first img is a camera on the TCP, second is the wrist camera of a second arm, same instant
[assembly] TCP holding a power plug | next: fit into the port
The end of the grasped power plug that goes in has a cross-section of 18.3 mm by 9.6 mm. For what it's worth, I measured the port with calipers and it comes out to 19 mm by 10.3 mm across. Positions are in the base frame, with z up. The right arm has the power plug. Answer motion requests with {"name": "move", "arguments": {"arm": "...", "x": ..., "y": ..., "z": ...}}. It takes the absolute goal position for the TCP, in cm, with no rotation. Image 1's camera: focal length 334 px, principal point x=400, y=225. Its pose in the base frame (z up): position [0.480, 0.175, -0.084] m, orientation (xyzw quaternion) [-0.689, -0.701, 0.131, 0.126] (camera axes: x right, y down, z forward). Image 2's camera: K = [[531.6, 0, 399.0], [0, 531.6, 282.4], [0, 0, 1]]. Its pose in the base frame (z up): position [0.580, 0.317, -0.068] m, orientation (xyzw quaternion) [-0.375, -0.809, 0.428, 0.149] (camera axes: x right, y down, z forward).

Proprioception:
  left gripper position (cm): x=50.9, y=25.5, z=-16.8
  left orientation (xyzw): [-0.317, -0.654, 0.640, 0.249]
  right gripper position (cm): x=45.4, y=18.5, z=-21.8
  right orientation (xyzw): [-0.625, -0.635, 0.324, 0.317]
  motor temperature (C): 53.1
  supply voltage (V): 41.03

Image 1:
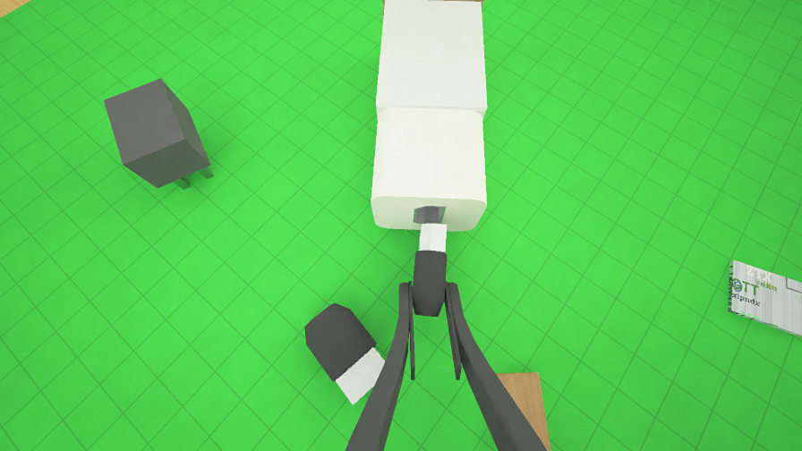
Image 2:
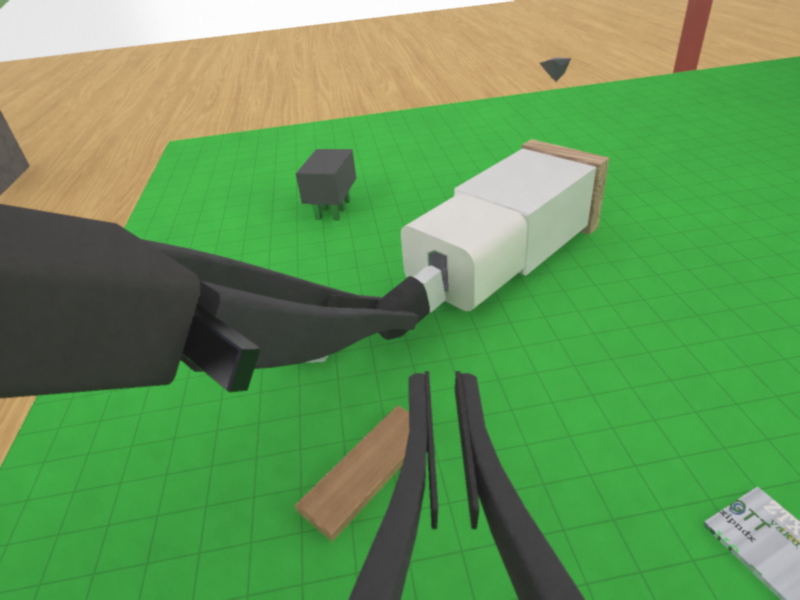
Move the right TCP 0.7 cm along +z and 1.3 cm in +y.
{"name": "move", "arguments": {"arm": "right", "x": 45.4, "y": 19.8, "z": -21.1}}
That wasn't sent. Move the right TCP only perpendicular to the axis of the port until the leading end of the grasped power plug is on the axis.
{"name": "move", "arguments": {"arm": "right", "x": 45.4, "y": 18.3, "z": -21.5}}
